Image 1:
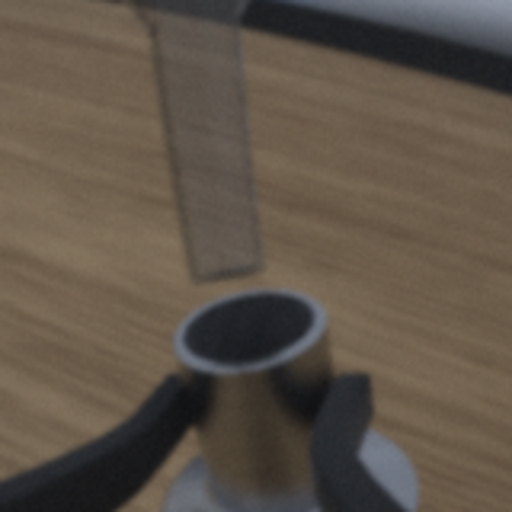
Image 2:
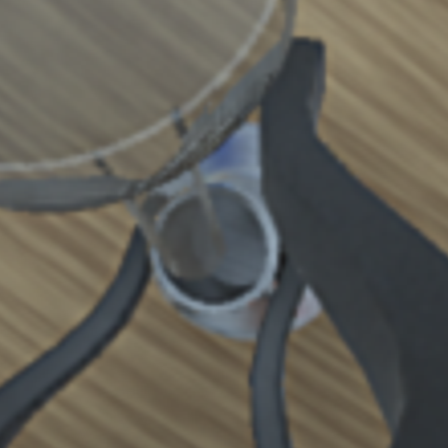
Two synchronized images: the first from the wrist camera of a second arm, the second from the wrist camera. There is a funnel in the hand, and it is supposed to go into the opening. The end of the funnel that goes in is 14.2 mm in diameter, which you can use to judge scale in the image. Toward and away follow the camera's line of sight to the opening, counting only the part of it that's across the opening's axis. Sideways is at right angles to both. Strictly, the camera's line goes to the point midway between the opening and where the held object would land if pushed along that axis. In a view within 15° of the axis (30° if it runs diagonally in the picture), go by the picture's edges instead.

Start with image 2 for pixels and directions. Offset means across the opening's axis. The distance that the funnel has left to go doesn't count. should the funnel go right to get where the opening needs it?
yes
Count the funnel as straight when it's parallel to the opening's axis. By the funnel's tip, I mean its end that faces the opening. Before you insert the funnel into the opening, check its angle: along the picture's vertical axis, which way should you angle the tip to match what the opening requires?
Up
